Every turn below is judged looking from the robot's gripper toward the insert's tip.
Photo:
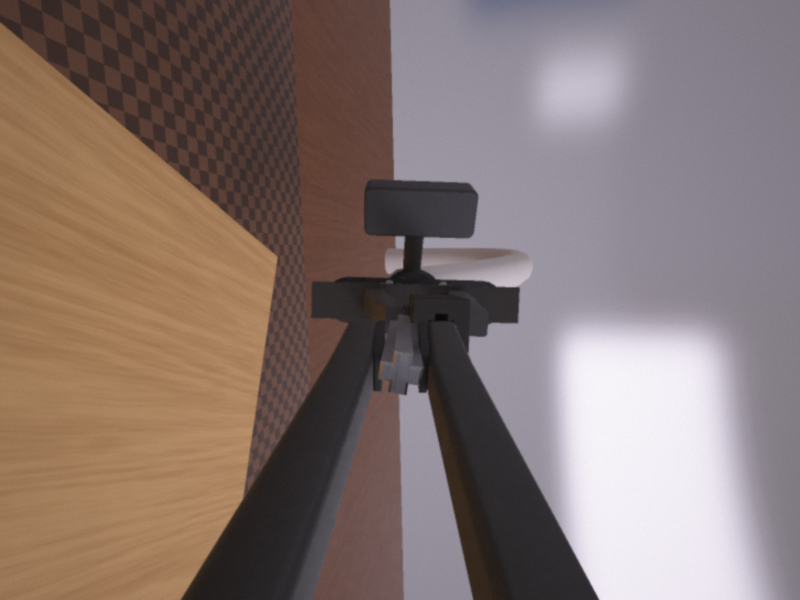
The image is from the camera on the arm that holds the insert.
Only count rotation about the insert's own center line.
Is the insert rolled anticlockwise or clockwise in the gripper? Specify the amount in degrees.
clockwise, 7°
